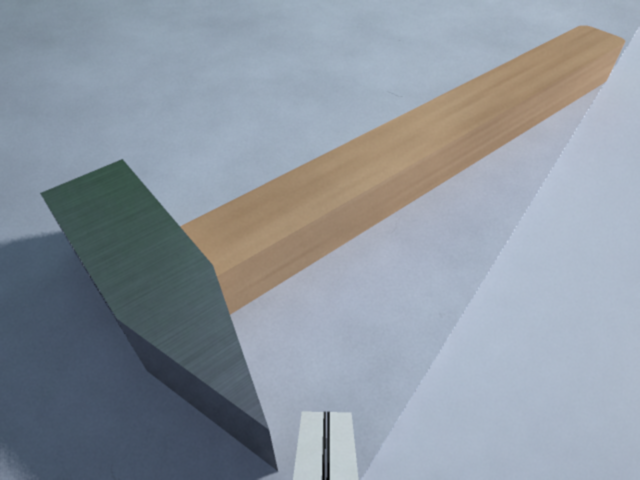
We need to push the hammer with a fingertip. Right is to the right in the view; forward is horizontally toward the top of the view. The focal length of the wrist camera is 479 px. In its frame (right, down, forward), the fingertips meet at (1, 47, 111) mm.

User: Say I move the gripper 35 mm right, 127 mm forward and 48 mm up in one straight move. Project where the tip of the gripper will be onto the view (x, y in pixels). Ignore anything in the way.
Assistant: (428, 7)

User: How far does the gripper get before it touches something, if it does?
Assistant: All the way

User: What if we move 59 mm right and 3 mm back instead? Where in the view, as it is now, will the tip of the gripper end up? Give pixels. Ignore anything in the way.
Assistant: (584, 454)

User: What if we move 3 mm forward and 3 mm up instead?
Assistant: (326, 426)

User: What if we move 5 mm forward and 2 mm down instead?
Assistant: (326, 425)
